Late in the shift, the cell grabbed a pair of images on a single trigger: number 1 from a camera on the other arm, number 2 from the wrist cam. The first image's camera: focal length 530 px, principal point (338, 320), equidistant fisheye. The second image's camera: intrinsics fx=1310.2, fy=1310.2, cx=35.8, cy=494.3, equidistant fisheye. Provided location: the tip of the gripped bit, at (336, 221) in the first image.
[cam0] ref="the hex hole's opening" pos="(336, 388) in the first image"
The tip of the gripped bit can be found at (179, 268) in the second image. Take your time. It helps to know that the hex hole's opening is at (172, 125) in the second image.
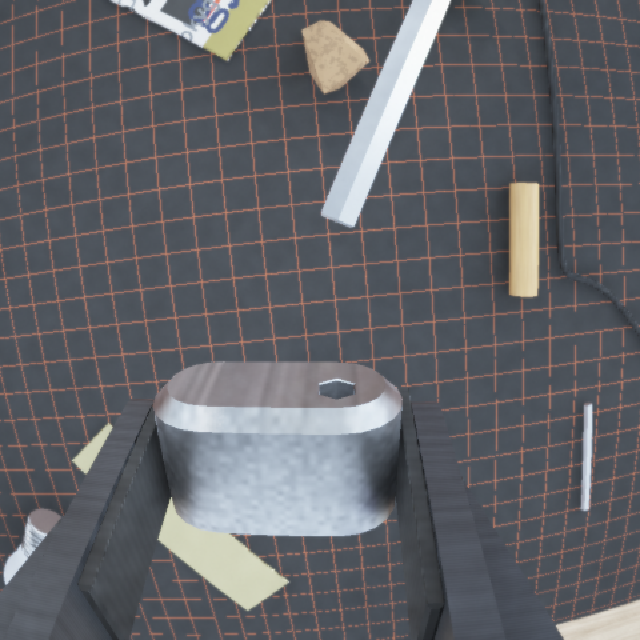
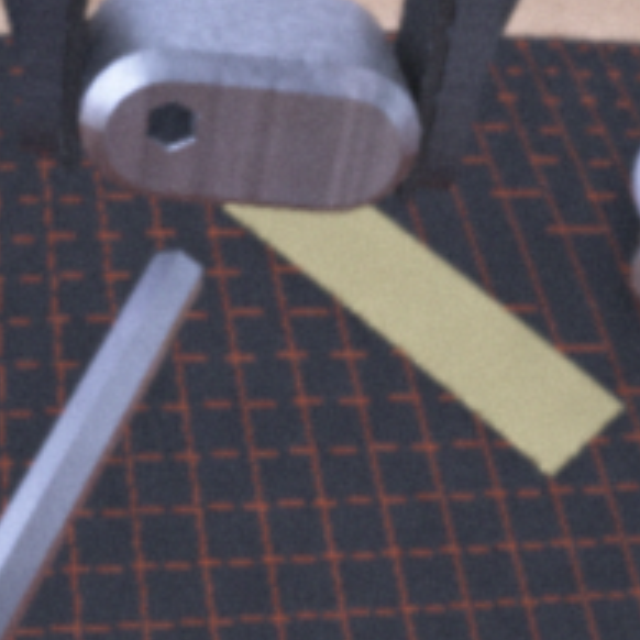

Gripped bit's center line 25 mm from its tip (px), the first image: (430, 2)
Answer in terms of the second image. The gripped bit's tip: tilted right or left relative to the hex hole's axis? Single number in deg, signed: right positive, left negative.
24
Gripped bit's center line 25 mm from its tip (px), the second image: (19, 553)
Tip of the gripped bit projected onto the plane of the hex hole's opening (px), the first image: (336, 383)
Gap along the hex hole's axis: 18 mm
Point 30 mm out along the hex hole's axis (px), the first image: (336, 92)
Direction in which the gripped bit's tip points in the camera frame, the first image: [-0.38, 0.91, 0.16]
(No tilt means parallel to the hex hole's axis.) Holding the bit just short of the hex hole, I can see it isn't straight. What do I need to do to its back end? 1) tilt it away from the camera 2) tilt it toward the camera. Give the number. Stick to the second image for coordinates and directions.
2
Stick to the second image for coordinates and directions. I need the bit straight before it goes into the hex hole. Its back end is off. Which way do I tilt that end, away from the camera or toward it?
Toward the camera.
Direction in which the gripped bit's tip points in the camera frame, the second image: [0.43, -0.76, 0.49]
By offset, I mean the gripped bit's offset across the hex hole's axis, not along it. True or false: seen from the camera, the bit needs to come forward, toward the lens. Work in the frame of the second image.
True
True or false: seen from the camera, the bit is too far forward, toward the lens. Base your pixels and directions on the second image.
False
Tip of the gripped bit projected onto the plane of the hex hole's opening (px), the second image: (170, 138)
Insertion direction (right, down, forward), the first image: [0.00, 0.93, 0.37]
